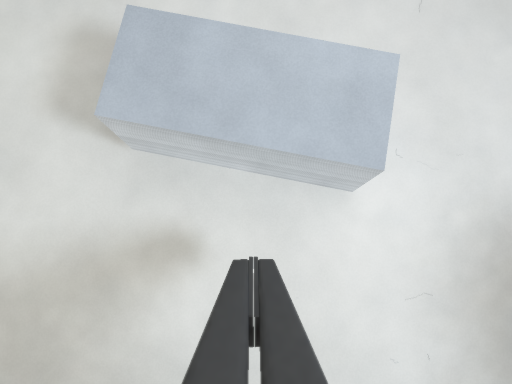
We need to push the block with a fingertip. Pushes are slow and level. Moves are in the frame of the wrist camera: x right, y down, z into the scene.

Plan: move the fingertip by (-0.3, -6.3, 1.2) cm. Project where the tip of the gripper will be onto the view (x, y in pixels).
(247, 107)

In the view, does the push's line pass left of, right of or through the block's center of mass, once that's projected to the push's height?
Through it

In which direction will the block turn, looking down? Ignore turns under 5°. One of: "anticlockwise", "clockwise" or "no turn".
no turn

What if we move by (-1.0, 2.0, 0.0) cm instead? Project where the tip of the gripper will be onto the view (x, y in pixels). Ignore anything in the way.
(227, 323)

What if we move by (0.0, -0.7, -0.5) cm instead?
(253, 254)

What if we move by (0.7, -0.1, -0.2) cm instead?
(272, 270)
